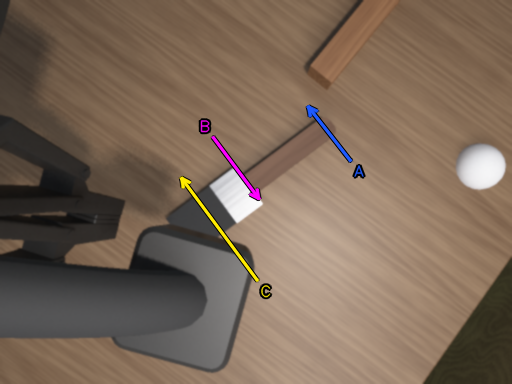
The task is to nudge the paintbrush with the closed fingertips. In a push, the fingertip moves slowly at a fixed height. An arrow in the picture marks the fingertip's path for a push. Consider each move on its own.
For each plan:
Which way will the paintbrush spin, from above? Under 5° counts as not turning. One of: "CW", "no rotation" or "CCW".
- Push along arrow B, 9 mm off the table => CW
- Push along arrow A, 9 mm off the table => CCW
